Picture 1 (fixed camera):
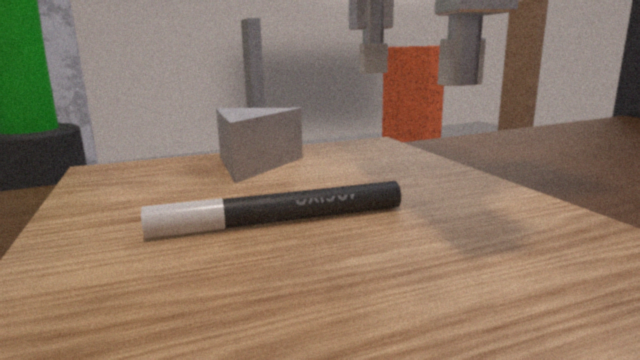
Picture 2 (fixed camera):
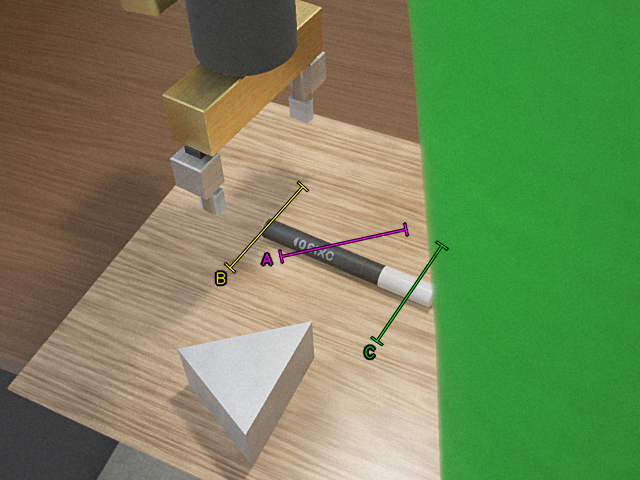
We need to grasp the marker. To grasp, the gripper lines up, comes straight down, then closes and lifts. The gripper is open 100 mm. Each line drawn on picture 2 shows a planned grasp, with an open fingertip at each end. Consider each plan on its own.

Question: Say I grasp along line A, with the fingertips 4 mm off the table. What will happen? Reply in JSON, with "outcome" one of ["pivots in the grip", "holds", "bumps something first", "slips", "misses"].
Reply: {"outcome": "holds"}

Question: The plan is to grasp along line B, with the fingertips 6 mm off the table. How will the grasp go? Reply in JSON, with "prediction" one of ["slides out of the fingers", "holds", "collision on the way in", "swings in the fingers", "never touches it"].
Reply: {"prediction": "holds"}
